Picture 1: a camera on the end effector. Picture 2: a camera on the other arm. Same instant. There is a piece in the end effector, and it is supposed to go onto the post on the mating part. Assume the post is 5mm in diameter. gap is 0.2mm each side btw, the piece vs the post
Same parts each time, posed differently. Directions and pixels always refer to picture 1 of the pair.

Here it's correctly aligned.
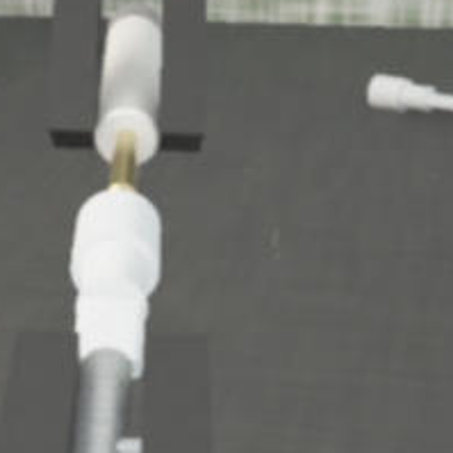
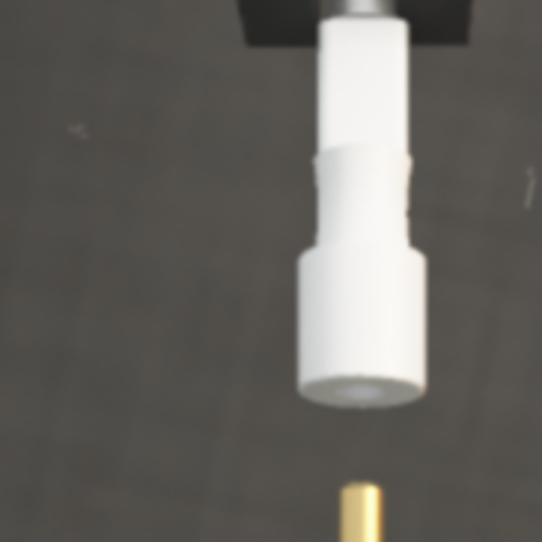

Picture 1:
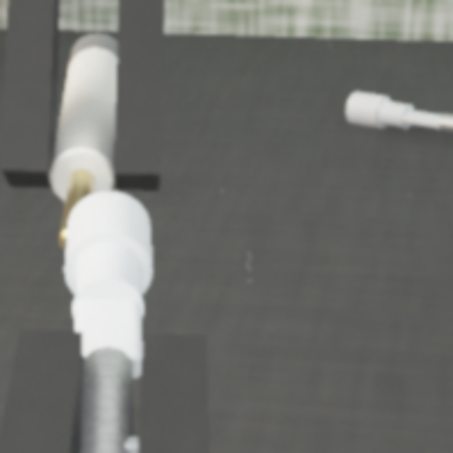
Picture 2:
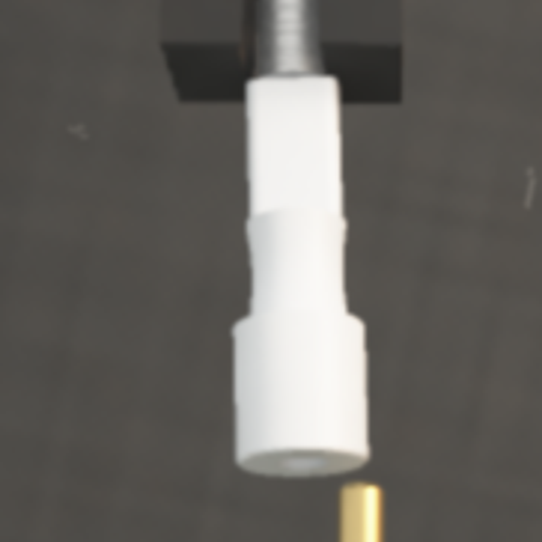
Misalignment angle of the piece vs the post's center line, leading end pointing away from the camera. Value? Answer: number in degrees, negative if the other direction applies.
1

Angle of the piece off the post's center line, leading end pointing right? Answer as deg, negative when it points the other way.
-2

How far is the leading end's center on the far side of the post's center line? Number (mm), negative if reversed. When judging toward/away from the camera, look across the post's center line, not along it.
-4.7

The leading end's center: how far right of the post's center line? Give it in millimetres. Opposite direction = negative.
5.7

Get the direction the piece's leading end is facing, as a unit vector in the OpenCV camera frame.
[-0.02, -0.52, 0.86]

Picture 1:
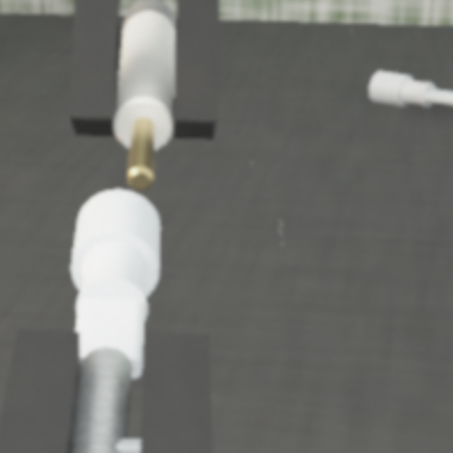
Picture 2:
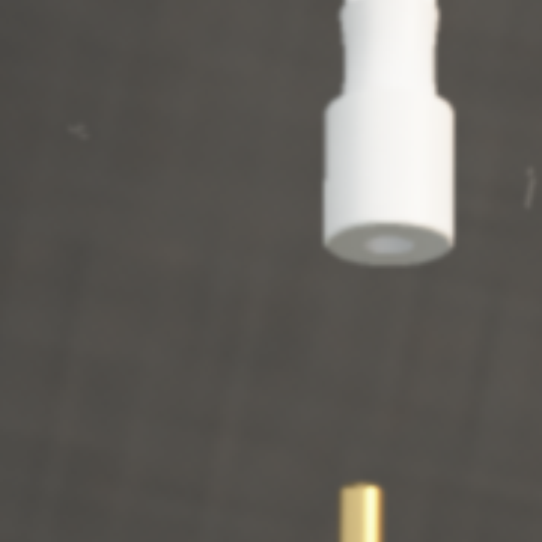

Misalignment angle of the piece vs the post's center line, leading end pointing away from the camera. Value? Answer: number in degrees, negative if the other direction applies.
0

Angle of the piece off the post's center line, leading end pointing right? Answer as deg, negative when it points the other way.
0

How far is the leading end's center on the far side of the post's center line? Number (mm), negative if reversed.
-3.9

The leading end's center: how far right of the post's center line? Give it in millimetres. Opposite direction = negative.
-3.2

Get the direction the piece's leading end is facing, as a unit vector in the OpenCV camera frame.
[0.02, -0.52, 0.85]
